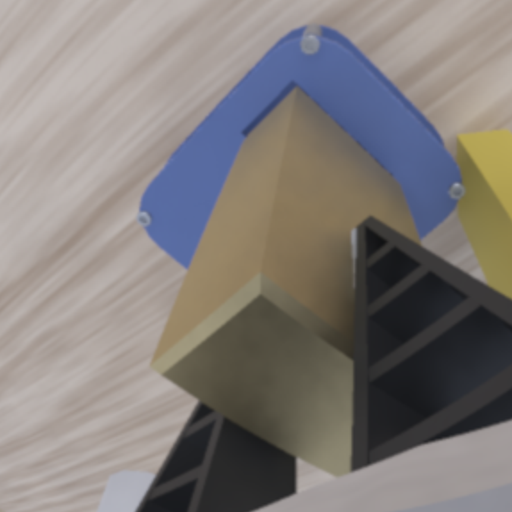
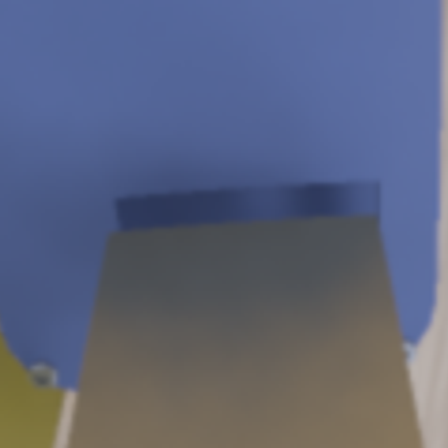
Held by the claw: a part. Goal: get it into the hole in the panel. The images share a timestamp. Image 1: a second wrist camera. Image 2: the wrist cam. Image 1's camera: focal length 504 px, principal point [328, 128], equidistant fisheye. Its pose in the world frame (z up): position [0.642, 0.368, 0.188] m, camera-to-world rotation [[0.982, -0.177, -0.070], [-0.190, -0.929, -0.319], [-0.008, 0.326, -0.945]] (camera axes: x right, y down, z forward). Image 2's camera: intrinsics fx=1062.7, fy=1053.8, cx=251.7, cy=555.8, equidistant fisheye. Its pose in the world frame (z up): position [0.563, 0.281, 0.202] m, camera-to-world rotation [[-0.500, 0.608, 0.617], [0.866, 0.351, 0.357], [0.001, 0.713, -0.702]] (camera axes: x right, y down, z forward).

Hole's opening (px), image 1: [317, 154]
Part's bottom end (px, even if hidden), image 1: [323, 160]
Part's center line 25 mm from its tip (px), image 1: [323, 203]
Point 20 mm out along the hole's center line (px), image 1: [315, 187]
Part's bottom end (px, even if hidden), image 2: [247, 276]
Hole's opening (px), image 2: [251, 248]
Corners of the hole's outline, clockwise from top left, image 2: [114, 198], [379, 180], [380, 299], [133, 314]
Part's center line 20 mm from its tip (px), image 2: [247, 358]
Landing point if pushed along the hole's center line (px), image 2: [247, 257]
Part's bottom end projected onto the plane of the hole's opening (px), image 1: [323, 152]
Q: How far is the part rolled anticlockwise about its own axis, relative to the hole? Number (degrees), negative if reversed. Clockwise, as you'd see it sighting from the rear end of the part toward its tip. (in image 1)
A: 0
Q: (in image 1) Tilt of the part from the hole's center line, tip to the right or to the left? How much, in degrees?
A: 1 degree left
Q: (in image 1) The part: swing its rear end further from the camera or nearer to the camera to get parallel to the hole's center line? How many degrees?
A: 2 degrees further
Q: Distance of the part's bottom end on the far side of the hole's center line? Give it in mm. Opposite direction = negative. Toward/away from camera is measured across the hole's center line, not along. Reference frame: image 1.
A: -0.7
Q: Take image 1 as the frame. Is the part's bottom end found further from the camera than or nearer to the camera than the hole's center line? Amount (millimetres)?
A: 0.7 mm nearer
